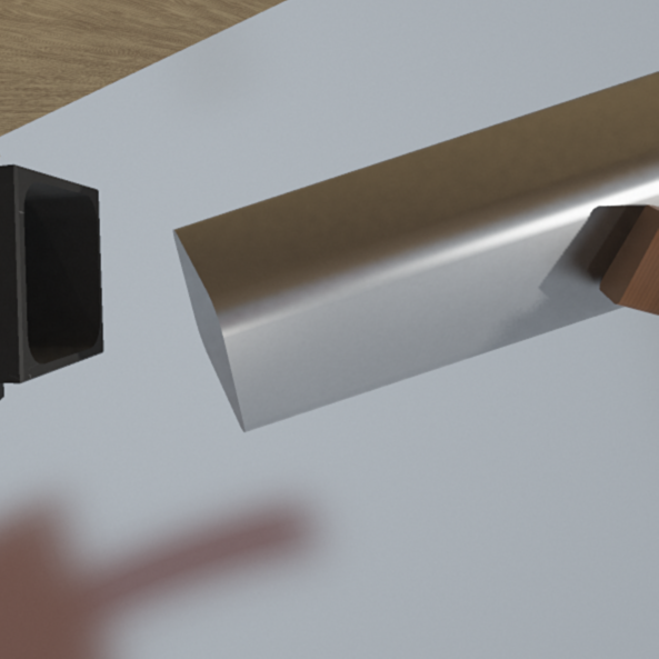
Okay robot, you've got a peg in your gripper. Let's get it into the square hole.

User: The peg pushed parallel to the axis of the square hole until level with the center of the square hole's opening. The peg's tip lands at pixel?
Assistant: (85, 327)
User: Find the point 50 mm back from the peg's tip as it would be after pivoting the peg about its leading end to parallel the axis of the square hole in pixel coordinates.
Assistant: (586, 328)
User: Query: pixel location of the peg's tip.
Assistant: (207, 327)
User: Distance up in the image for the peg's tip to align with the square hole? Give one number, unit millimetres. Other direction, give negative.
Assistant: +9.2
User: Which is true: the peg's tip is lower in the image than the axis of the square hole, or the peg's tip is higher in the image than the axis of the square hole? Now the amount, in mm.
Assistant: Lower, 9.2 mm
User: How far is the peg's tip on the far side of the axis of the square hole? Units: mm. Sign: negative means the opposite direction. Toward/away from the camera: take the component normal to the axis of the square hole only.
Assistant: +7.0
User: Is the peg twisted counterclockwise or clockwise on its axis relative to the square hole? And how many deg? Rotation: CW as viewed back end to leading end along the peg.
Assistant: Counterclockwise, 36 degrees
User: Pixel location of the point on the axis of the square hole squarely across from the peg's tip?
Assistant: (195, 267)
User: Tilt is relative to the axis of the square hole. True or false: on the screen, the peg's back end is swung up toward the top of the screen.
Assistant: True
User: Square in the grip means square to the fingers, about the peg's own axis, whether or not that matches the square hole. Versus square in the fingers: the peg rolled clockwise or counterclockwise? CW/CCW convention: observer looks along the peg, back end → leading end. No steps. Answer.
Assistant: Counterclockwise
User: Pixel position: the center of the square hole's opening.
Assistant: (66, 272)
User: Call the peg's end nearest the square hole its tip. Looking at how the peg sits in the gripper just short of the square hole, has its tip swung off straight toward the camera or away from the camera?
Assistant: Its tip has swung 19° toward the camera.
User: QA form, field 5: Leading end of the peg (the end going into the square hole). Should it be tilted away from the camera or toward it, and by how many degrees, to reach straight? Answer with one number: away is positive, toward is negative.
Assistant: 19°
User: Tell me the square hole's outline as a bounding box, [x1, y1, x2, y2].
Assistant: [22, 177, 101, 369]
